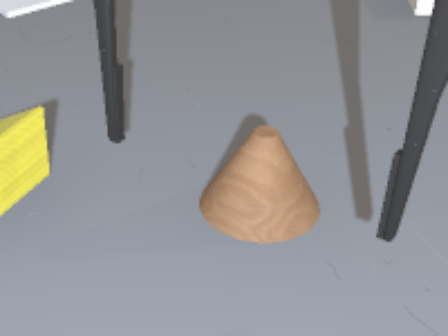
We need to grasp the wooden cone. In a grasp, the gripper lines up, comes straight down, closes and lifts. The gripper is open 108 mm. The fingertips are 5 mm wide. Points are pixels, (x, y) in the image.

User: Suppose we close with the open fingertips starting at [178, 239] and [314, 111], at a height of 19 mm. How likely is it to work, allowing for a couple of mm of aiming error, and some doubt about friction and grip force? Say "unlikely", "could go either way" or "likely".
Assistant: could go either way
